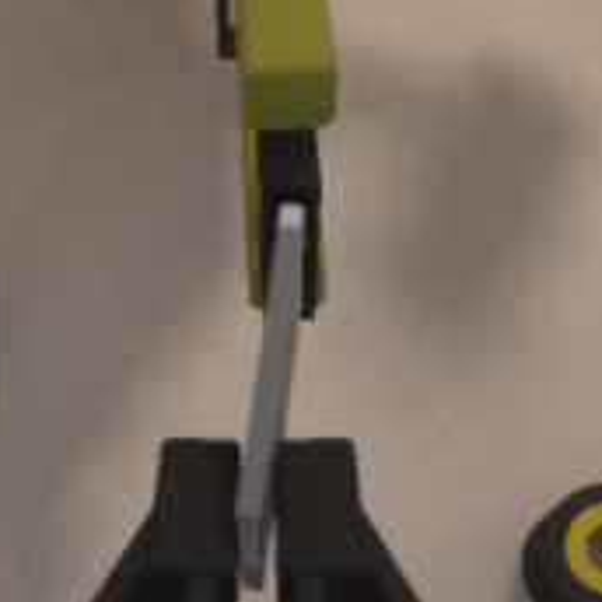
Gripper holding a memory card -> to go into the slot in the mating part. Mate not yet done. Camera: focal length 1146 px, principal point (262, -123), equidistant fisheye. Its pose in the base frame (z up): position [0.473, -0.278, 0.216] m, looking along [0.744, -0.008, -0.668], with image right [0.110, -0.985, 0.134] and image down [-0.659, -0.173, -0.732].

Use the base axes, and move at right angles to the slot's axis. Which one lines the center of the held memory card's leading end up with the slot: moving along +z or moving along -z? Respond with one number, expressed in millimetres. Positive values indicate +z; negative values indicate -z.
-9.8
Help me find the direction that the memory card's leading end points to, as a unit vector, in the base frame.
[1.00, -0.02, -0.03]
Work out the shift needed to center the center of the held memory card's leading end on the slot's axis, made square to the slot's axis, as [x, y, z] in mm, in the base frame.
[-0.6, -1.9, -9.8]
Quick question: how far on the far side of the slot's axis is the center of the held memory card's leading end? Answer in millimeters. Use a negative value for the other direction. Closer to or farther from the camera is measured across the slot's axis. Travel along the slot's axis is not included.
-10.0
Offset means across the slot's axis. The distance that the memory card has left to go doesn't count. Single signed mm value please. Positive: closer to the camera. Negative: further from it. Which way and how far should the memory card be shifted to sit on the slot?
-10.0
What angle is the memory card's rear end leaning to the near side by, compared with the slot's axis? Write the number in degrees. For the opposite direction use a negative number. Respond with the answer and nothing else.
-2
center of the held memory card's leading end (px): (291, 267)
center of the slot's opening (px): (290, 259)
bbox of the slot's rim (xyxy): [272, 192, 309, 316]
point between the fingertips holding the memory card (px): (258, 472)
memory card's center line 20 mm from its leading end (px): (267, 441)
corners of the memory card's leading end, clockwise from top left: (281, 203), (303, 205), (299, 322), (281, 320)
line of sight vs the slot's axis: 57 deg
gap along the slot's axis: 7.6 mm
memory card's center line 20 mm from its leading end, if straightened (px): (304, 440)
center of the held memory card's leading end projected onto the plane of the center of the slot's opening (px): (286, 209)
